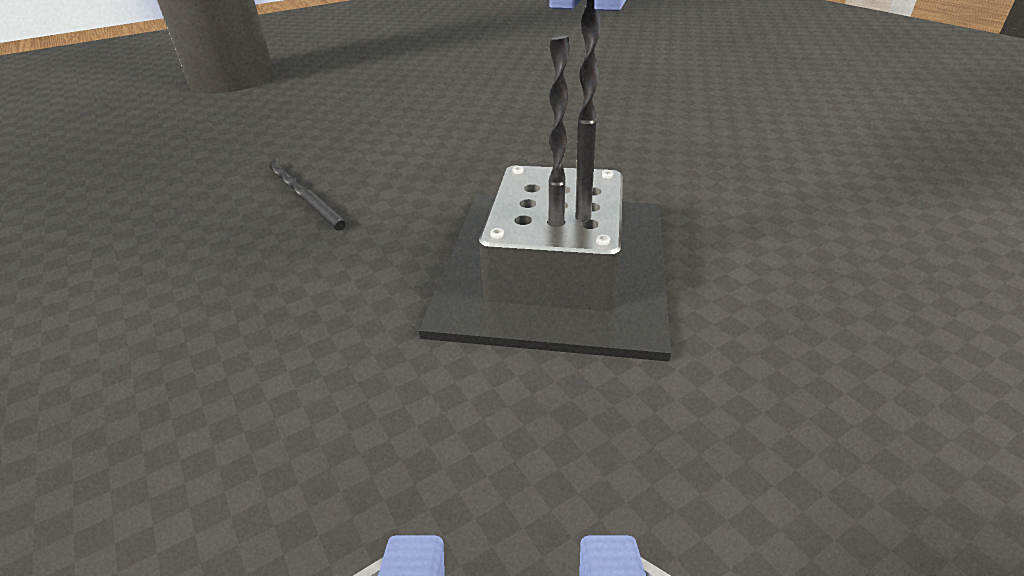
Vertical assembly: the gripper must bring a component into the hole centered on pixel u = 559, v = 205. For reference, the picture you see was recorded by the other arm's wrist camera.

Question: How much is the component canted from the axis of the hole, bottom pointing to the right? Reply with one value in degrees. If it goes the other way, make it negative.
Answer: 1
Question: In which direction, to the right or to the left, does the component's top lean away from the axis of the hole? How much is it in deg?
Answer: 1 degree left
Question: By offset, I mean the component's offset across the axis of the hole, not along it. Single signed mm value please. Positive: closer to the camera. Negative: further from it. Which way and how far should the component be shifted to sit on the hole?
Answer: -8
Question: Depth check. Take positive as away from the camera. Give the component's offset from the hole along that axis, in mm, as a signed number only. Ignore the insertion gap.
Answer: -8
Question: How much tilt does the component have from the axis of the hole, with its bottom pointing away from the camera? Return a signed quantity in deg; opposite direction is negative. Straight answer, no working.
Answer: 1
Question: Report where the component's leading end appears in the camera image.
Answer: (583, 218)
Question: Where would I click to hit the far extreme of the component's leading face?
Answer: (583, 214)
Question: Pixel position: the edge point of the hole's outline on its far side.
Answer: (559, 200)
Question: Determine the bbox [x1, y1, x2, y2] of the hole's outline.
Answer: [550, 200, 568, 209]
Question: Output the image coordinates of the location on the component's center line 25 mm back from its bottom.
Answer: (586, 146)
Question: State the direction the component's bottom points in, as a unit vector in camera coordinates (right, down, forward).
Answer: [0.05, 0.77, 0.64]
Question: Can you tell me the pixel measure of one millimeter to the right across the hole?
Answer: 3.0
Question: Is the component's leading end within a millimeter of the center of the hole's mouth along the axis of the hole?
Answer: yes
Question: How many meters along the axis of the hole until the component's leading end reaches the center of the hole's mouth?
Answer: 0.000 m
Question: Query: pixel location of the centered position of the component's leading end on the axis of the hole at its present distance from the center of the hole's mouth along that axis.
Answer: (559, 204)
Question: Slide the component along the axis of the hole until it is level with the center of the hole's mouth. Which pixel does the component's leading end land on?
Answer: (583, 218)
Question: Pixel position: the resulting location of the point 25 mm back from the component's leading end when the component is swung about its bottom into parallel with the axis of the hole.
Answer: (587, 145)
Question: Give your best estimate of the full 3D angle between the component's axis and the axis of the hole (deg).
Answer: 2
